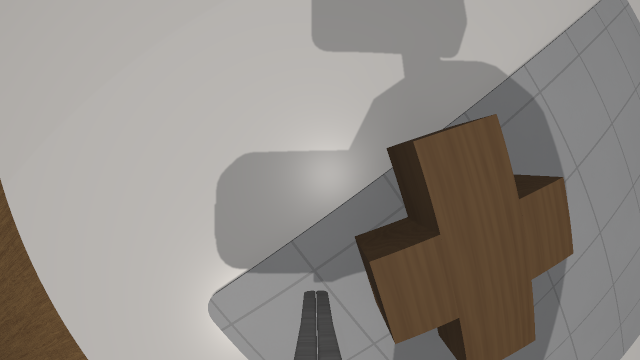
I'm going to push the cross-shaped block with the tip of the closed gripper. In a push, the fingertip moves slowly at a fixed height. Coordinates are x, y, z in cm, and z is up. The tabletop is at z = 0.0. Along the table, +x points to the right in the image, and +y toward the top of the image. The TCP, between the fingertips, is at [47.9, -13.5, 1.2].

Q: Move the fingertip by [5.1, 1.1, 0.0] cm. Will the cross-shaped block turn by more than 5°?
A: Yes.

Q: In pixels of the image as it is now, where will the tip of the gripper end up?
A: [461, 261]

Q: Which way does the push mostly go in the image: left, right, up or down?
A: right
